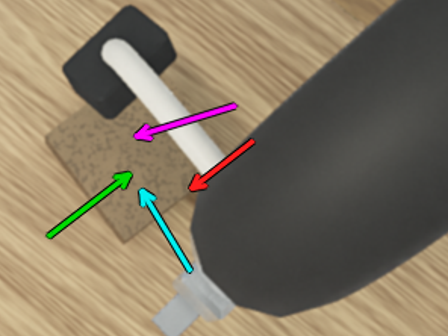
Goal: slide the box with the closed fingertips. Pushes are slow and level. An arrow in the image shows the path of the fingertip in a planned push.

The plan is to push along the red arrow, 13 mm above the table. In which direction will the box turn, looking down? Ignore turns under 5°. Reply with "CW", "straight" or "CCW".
CW
